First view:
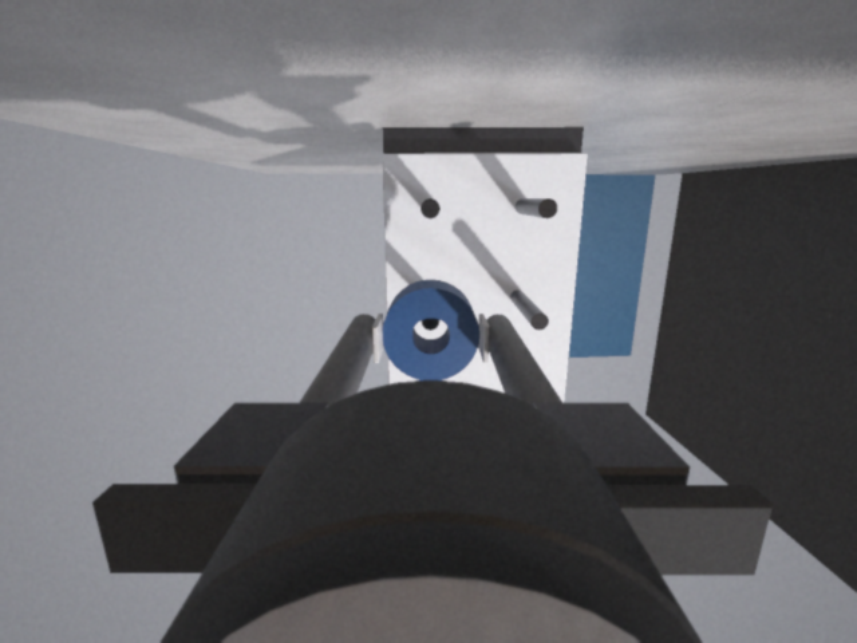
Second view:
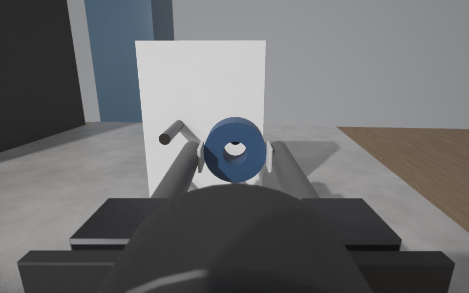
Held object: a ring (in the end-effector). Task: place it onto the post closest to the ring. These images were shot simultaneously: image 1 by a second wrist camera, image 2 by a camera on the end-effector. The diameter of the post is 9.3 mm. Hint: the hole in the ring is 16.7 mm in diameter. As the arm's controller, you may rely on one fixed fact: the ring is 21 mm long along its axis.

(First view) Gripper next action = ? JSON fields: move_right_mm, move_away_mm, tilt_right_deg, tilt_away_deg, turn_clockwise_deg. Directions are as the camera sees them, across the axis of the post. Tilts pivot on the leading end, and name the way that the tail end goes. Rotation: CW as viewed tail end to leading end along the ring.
{"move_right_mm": -0.1, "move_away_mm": 2.1, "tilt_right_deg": 0, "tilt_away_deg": 0, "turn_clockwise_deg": 0}

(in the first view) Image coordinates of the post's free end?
[430, 321]

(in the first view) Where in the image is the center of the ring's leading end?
[430, 322]

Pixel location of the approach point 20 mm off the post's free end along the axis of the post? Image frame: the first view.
[430, 333]

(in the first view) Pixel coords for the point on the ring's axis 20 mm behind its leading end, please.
[431, 335]

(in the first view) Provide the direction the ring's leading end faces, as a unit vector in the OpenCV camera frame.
[0.00, -0.28, 0.96]

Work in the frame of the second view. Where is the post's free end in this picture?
[235, 139]

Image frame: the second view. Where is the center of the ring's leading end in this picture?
[235, 144]

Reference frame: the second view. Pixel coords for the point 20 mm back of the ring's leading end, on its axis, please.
[235, 152]

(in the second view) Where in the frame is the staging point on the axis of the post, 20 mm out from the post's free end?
[235, 146]

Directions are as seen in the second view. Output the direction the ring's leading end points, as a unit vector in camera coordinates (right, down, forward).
[0.01, -0.27, 0.96]

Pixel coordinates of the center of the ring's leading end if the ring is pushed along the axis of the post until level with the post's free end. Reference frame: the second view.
[235, 141]

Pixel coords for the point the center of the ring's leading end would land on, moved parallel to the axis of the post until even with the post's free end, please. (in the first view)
[430, 317]
